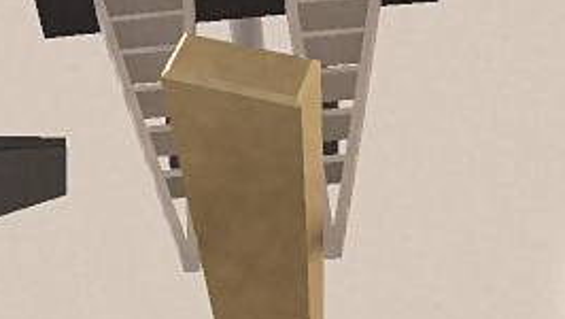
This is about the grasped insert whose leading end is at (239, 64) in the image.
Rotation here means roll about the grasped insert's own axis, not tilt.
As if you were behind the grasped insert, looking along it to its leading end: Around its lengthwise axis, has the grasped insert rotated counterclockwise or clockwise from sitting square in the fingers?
Counterclockwise
